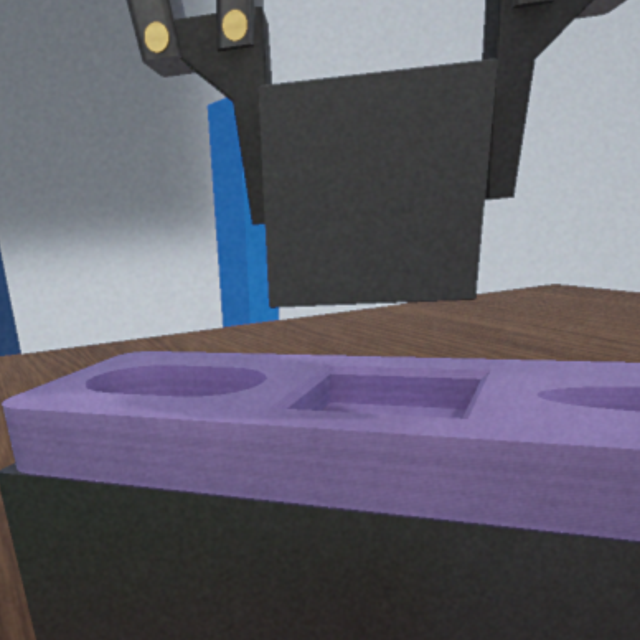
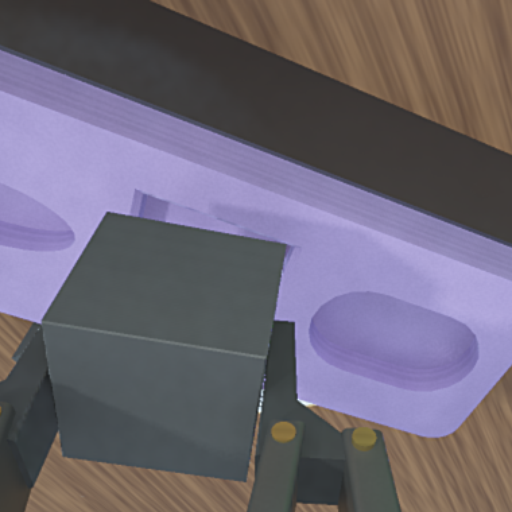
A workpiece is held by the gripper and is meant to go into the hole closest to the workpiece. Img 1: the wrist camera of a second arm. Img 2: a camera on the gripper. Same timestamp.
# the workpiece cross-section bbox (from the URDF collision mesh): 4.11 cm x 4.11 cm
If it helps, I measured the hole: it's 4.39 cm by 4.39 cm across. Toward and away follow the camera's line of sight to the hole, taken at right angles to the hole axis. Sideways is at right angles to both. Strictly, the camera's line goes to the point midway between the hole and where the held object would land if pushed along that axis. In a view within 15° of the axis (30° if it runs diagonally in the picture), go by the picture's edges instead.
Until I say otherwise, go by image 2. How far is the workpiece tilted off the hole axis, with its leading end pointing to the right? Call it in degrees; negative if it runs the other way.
-0.2

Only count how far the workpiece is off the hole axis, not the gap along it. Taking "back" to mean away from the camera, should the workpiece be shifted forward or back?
back

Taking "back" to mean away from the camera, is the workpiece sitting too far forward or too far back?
too far forward

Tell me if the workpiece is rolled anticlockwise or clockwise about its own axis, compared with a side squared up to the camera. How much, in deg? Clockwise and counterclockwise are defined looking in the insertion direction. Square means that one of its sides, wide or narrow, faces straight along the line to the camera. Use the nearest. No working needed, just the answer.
11.5° anticlockwise

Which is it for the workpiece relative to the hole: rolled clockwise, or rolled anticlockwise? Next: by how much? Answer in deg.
11.0° anticlockwise

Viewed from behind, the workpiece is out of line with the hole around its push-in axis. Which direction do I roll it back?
Clockwise

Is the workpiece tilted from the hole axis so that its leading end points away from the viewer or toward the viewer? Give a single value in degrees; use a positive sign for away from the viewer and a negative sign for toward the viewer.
1.0
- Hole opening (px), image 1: (386, 388)
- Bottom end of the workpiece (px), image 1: (374, 289)
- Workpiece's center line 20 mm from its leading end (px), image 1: (376, 189)
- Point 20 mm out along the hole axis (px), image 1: (389, 308)
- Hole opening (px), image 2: (201, 281)
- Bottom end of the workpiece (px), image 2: (194, 295)
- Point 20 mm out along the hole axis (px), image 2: (186, 325)
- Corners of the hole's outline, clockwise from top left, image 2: (141, 196), (294, 250), (250, 350), (116, 309)
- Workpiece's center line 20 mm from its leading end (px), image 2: (176, 350)
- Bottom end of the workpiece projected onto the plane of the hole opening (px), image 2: (215, 235)
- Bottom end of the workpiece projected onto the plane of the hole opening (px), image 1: (370, 406)

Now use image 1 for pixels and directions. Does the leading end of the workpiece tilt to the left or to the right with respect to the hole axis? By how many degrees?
0.4° right

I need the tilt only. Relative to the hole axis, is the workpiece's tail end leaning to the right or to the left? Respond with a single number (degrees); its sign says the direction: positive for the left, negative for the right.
0.4

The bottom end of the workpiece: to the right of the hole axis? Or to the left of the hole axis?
Left
